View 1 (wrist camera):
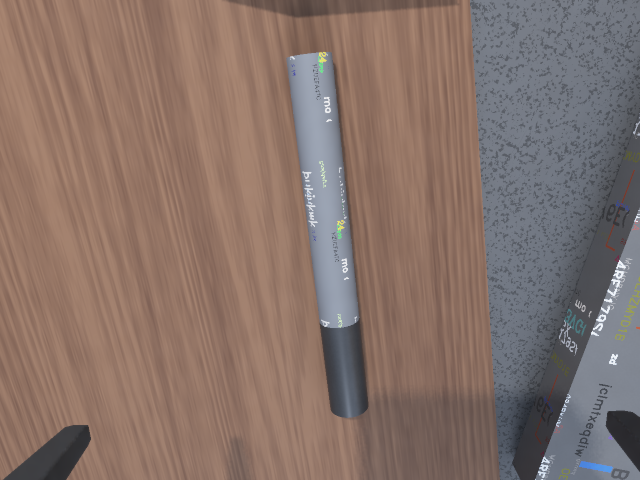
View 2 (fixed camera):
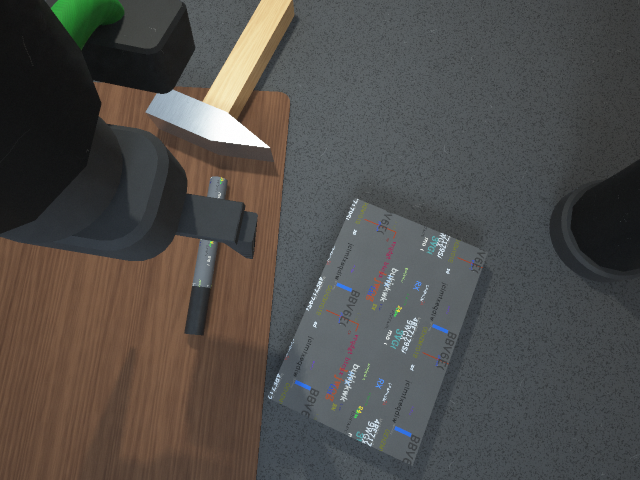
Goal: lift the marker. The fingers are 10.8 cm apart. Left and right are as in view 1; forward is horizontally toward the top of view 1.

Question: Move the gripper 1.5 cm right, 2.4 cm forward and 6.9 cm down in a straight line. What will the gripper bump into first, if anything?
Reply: Nothing
